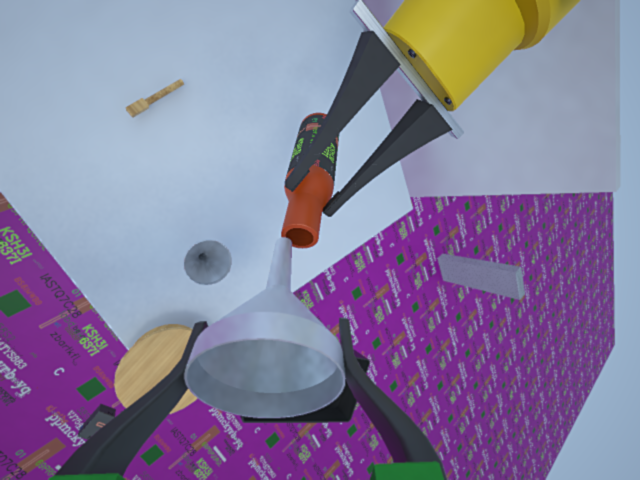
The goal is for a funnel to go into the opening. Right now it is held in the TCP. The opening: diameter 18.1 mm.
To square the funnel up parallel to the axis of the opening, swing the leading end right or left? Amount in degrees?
4 degrees right
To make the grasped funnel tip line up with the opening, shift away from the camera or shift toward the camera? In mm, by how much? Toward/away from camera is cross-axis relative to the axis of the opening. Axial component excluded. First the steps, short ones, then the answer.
Leading end at [283, 244], opening at [299, 237]
Gap along the axis ≈ 9.8 mm
Pushed straight in, it lands at [286, 231]
Its miss has a component of 2.6 px toward the camera
Scale that way ≈ 1.0 px/mm
Offset = 2.6 / 1.0 = 2.6 mm
Answer: 2.6 mm away
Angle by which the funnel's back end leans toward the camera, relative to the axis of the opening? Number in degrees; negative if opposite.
15
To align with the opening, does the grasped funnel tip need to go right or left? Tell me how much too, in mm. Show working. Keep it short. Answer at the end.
Leading end at [283, 244], opening at [299, 237]
Gap along the axis ≈ 9.8 mm
Pushed straight in, it lands at [286, 231]
Its miss has a component of 13.8 px left
Scale that way ≈ 1.59 px/mm
Offset = 13.8 / 1.59 = 8.7 mm
Answer: 8.7 mm right
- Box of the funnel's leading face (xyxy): [275, 237, 292, 250]
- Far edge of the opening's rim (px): [297, 245]
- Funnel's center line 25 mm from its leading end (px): [280, 272]
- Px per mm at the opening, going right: 1.6
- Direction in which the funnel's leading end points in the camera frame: [-0.03, -0.60, 0.80]
